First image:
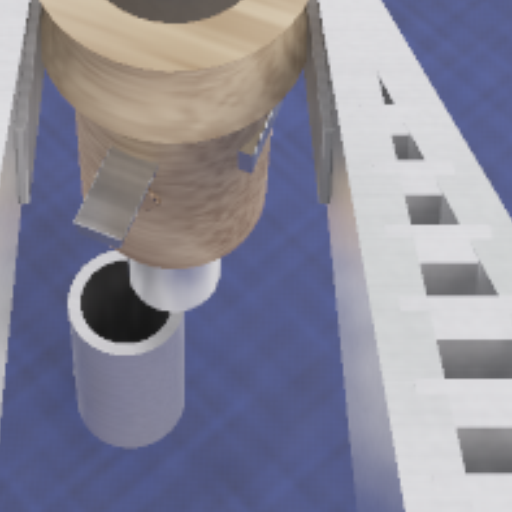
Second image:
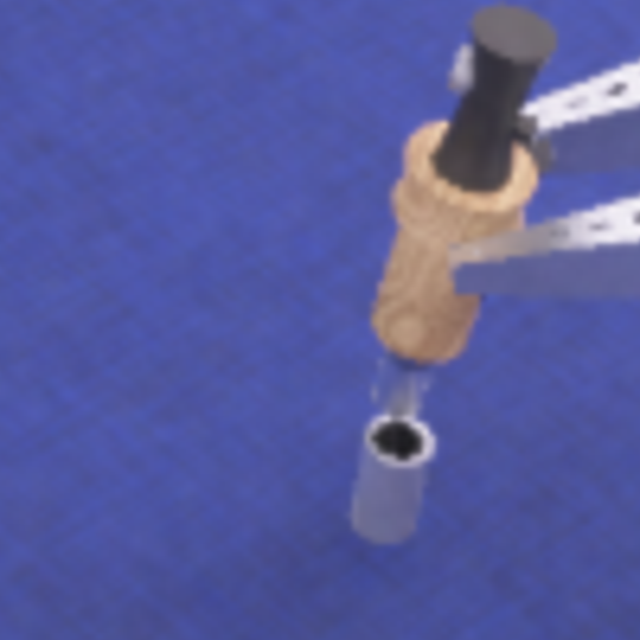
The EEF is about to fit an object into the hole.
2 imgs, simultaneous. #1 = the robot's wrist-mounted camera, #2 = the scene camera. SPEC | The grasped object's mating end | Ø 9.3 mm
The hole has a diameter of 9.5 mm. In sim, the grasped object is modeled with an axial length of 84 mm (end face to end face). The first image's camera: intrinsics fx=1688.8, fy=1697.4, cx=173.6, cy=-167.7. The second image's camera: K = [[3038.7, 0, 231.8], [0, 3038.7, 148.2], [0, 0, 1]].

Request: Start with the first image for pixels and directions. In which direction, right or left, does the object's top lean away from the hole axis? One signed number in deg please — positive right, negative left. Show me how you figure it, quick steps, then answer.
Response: Tip at (174, 270)
30 mm back along its center line: (174, 117)
If it were straight, that would be at (172, 92)
The difference has a component of 0.7 px right
At about 11.39 px/mm, that's 0.7 / 11.39 = 0.1 mm
Its top leans asin(0.1 / 30) = 0° that way
Final answer: 0
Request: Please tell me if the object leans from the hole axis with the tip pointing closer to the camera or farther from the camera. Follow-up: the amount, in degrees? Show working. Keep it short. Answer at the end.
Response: If it were straight, the object would be seen about 30° from end-on
It's seen about 25° from end-on
Its top leans 30 - 25 = 5° closer to the camera, so its tip points farther from the camera
Final answer: Farther, 5 degrees
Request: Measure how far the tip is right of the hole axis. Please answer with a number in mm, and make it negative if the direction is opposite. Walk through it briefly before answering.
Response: Tip at (174, 270), hole at (126, 301)
Gap along the axis ≈ 4.9 mm
Pushed straight in, it lands at (174, 294)
Its miss has a component of 48.1 px right
Scale that way ≈ 9.73 px/mm
Offset = 48.1 / 9.73 = 4.9 mm
Final answer: +4.9
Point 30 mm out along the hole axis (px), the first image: (118, 131)
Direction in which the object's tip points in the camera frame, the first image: [0.00, 0.64, 0.77]
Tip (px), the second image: (396, 400)
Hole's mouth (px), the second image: (399, 439)
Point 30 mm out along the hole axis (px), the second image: (423, 318)
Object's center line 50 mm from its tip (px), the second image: (463, 190)
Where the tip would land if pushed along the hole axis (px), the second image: (392, 419)
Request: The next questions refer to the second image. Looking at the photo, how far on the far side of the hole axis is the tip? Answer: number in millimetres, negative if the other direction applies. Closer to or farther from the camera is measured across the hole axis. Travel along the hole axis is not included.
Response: +4.6
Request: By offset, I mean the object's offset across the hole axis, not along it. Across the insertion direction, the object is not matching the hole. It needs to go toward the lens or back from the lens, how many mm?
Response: Toward the lens, 4.6 mm.
